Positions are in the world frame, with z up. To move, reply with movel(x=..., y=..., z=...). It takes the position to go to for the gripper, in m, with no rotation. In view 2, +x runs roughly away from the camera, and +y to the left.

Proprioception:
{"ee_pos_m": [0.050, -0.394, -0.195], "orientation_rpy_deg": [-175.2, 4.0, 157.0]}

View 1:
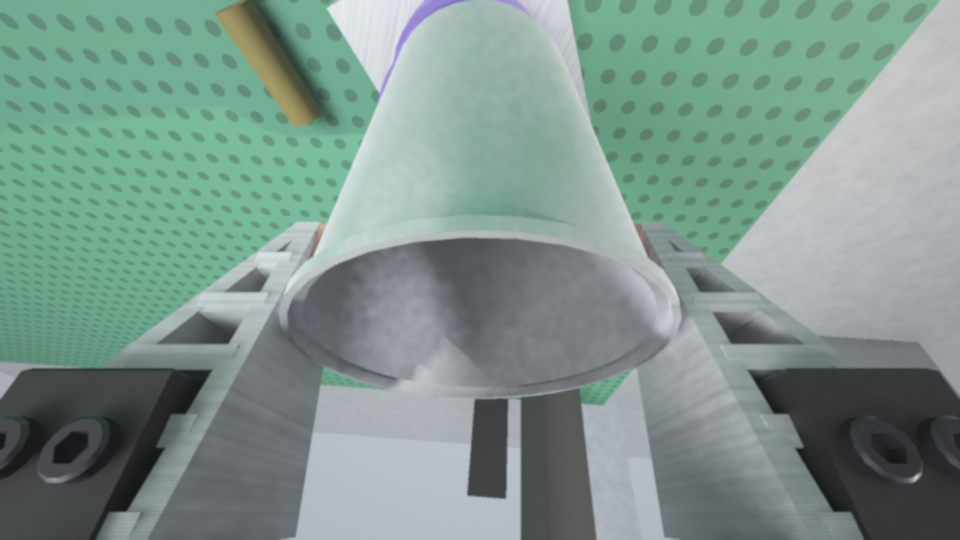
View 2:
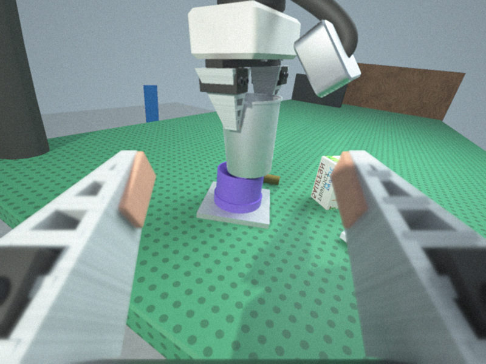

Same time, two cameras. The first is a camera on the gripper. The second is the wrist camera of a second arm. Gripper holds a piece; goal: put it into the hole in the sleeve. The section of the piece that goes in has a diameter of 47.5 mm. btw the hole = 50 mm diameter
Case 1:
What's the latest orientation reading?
[-175.2, 4.0, 157.0]
